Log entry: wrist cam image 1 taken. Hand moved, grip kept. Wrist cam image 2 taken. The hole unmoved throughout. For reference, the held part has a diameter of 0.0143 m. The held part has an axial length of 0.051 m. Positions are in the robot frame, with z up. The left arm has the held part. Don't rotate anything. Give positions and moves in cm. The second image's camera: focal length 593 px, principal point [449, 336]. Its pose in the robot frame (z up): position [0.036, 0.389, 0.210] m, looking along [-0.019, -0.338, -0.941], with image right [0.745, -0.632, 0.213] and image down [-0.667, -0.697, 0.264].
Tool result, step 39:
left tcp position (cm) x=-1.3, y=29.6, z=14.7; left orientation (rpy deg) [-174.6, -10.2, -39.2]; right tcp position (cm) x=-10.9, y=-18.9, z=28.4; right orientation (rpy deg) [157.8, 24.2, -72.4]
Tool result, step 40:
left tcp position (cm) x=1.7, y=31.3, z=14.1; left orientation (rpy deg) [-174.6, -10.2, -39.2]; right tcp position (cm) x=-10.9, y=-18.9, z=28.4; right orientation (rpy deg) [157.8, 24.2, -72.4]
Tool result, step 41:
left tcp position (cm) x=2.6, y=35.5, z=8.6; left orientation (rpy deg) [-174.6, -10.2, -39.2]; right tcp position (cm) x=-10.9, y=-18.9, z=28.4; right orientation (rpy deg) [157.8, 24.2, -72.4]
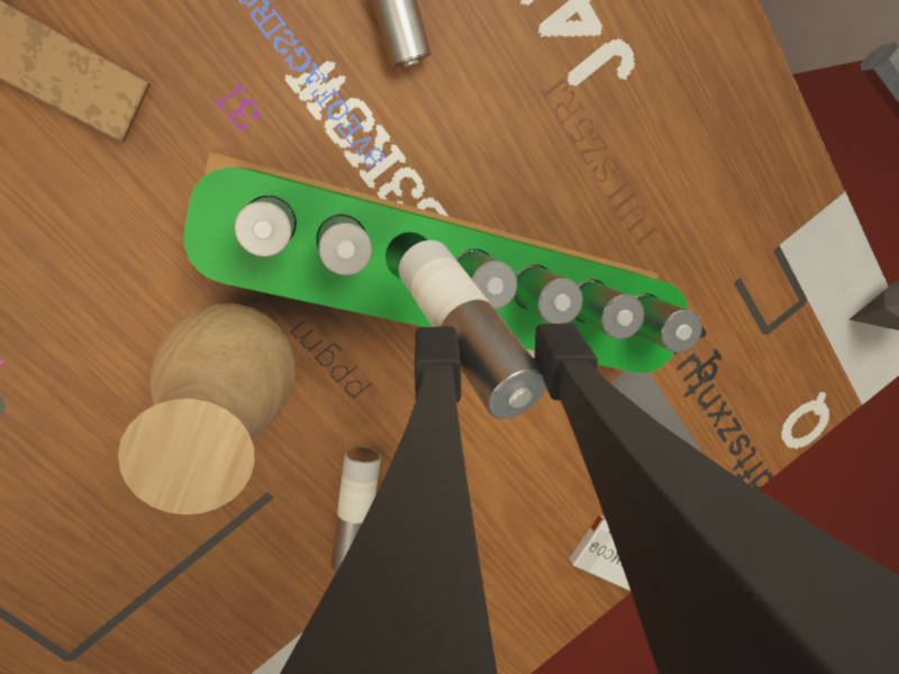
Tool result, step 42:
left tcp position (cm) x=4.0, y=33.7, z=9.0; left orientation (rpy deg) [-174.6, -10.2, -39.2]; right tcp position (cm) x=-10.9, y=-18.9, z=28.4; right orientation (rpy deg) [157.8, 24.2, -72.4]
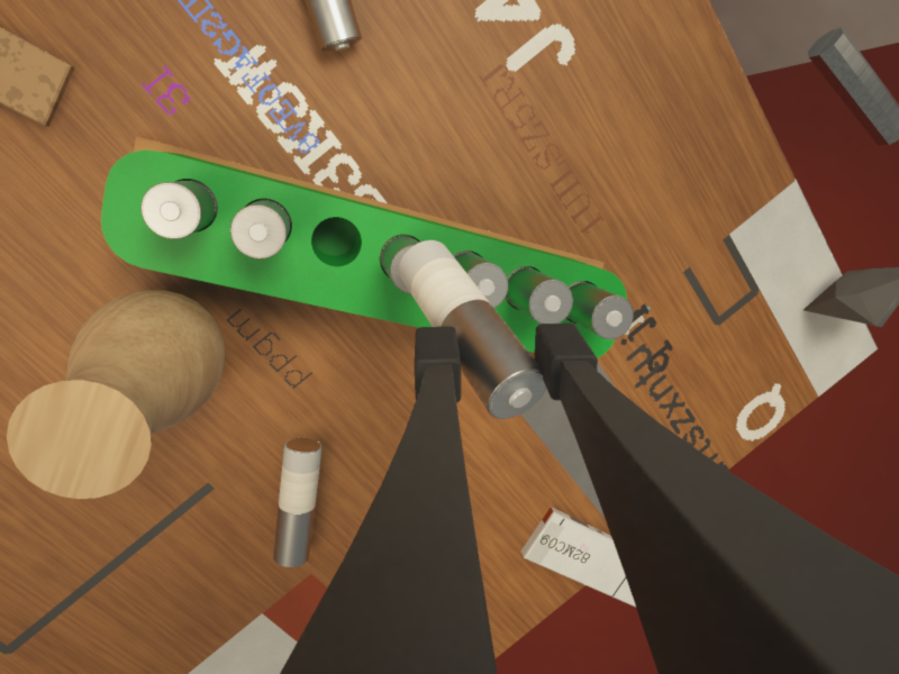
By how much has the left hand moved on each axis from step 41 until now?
x=1.4, y=-1.8, z=0.4
